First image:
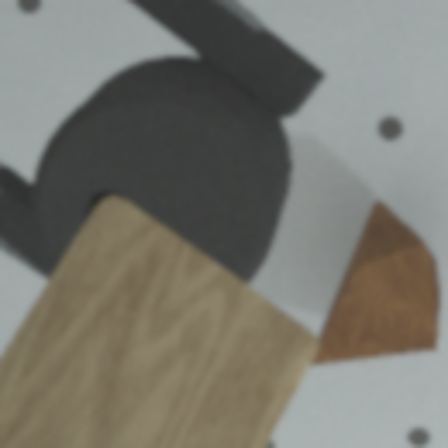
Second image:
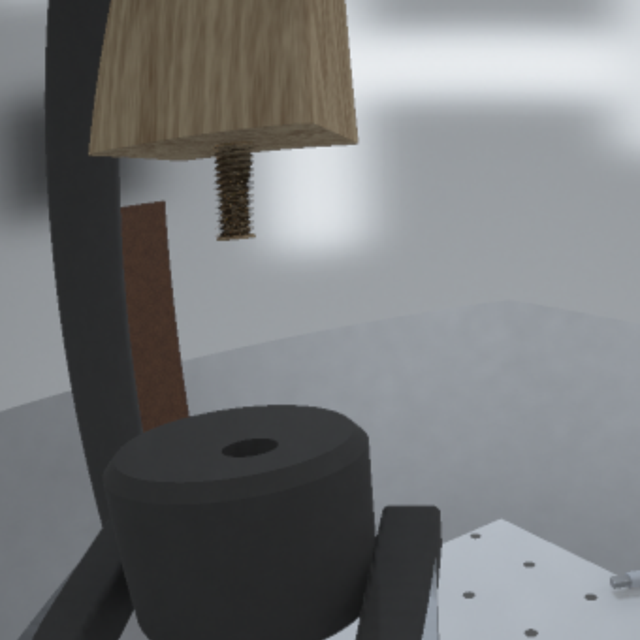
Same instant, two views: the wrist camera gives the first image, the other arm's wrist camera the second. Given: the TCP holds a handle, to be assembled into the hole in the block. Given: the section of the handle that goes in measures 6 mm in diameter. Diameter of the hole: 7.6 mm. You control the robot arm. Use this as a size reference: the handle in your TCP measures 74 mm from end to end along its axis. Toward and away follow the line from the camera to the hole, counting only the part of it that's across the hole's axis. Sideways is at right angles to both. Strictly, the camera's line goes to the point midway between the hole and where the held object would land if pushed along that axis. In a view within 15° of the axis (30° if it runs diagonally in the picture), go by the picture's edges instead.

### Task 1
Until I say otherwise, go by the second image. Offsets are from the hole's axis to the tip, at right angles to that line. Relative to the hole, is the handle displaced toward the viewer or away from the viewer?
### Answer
Away from the viewer
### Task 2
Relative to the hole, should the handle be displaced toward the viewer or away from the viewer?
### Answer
Toward the viewer
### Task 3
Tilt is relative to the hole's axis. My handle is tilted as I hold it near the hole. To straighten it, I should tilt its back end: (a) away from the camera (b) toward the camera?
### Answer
a
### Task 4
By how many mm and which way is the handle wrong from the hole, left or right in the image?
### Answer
0.6 mm right
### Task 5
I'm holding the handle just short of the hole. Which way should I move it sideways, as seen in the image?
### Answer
Left.
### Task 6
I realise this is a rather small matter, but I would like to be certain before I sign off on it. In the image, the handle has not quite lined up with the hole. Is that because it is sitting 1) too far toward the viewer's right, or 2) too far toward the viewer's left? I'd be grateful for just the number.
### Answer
1
